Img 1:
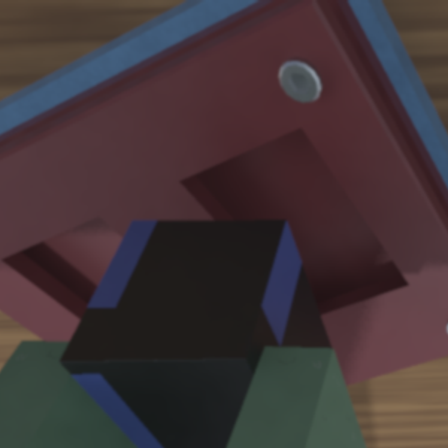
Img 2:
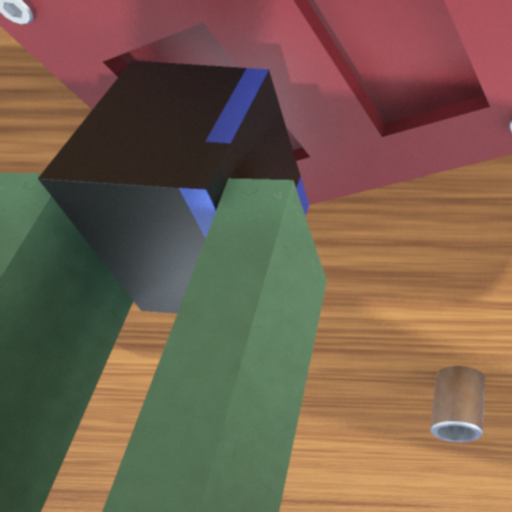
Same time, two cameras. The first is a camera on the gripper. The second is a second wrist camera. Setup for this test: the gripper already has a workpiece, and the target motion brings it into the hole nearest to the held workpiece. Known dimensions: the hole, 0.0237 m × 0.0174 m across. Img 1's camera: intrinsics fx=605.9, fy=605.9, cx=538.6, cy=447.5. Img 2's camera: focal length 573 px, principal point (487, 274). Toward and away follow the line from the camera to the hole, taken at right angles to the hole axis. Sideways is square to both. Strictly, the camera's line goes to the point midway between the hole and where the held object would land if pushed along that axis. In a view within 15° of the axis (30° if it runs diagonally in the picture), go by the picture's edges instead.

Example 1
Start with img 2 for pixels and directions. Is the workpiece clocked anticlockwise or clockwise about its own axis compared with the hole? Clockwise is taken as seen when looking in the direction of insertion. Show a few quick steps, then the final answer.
Across its leading end, its midline runs from (170, 136) to (291, 144)
Matched to the hole, that would run from (183, 155) to (281, 125)
So it's rolled about 22° clockwise
=> clockwise
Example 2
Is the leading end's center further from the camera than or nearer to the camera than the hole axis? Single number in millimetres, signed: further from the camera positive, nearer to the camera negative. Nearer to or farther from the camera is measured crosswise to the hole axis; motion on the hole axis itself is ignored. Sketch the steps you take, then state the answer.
Img 2: leading end at (230, 140), hole at (214, 113)
Img 1: leading end at (247, 298), hole at (304, 237)
Let g be the gap along the axis, d the offset away from img 2's camera, and s the offset to the right in img 2
s ≈ 3.4 mm
In img 2 it looks 2.2 mm out along the axis: 0.71 g + 0.7 d - 0.02 s = 2.2
In img 1 it looks 9.6 mm out along the axis: 0.63 g - 0.77 d - 0.1 s = 9.6
Solving: g = 8.8 mm, d = -5.7 mm
=> -5.7
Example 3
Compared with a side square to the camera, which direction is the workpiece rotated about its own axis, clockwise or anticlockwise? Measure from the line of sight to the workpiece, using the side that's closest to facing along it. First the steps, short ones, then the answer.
Across its leading end, its midline runs from (170, 136) to (291, 144)
Square to the camera, that would run from (167, 107) to (288, 171)
So it's rolled about 36° anticlockwise
=> anticlockwise
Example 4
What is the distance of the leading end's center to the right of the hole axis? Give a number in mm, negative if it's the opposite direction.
+3.4
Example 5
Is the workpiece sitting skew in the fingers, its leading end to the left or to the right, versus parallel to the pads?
right
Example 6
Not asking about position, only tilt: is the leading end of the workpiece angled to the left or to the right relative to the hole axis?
right
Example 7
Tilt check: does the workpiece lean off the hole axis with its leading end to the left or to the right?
right
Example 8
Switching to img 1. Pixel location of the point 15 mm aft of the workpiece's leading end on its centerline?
(218, 391)
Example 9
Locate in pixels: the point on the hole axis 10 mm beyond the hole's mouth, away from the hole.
(288, 288)
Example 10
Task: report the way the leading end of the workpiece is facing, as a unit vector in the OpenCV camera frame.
[-0.05, -0.83, 0.56]
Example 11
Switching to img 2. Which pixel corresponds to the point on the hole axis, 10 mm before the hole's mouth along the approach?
(190, 159)
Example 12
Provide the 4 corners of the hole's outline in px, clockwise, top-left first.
(102, 61), (203, 22), (310, 157), (222, 181)
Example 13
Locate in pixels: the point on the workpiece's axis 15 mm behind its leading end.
(188, 222)
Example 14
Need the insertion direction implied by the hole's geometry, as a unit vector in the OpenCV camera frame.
[0.04, -0.80, 0.59]
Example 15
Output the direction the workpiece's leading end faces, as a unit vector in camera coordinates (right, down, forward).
[0.06, -0.79, 0.62]
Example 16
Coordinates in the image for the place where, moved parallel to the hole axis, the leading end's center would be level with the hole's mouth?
(249, 100)
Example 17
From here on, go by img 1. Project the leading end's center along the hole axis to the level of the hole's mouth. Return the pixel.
(263, 254)
